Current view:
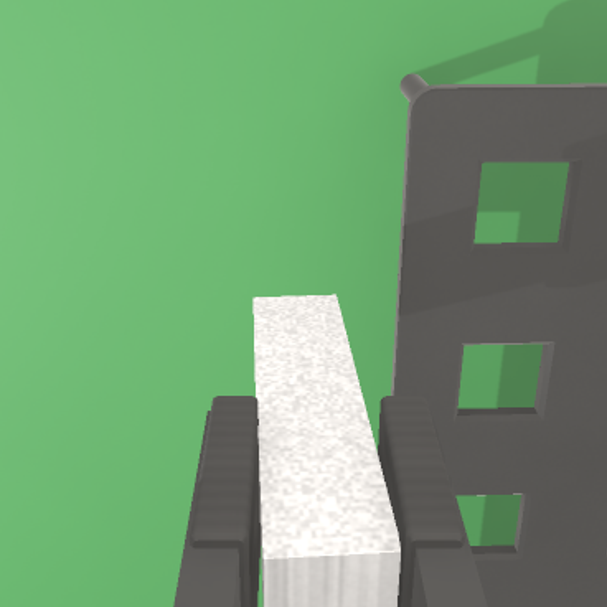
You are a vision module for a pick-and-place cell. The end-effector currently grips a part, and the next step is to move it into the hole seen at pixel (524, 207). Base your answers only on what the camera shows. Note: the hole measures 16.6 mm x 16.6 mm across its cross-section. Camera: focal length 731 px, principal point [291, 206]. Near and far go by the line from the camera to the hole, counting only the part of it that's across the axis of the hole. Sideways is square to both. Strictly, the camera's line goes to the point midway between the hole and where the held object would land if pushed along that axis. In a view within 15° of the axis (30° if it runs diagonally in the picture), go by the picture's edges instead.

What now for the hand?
Move the part 45.7 mm to the right. Then push it straight in.
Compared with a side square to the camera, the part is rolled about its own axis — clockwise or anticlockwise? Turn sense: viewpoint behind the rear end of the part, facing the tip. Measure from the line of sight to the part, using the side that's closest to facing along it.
Clockwise
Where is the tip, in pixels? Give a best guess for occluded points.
[294, 331]
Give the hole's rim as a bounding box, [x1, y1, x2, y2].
[475, 163, 576, 250]
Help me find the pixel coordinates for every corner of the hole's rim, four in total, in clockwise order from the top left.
[483, 164], [576, 163], [564, 249], [475, 250]
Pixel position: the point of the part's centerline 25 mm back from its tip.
[307, 424]
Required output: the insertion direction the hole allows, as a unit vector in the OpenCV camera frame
[-0.03, -0.36, 0.93]
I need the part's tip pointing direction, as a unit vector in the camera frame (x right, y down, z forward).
[-0.07, -0.36, 0.93]
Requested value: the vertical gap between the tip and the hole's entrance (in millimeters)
10.8
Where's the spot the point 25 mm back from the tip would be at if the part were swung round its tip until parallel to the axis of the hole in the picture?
[300, 423]
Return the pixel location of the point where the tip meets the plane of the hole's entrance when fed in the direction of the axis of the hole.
[292, 301]
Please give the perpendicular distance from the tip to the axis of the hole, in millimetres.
45.7
